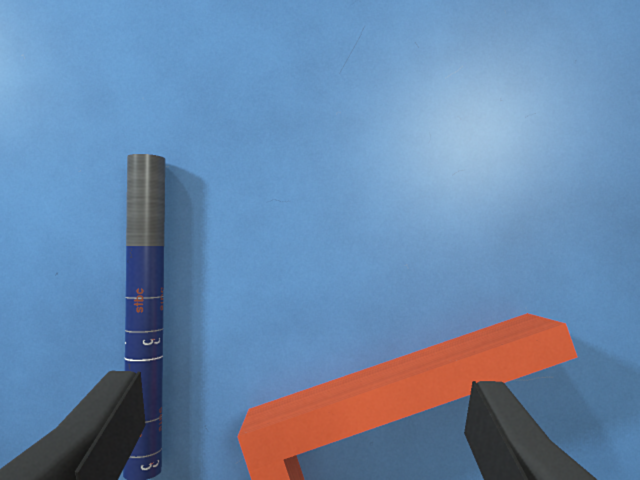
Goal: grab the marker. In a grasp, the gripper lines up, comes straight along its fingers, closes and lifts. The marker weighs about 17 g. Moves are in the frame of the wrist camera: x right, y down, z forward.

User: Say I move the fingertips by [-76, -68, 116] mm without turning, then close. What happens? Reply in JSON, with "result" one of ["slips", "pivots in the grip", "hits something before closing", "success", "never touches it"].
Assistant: {"result": "success"}

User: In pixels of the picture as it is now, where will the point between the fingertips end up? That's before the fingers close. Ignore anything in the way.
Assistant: [143, 160]
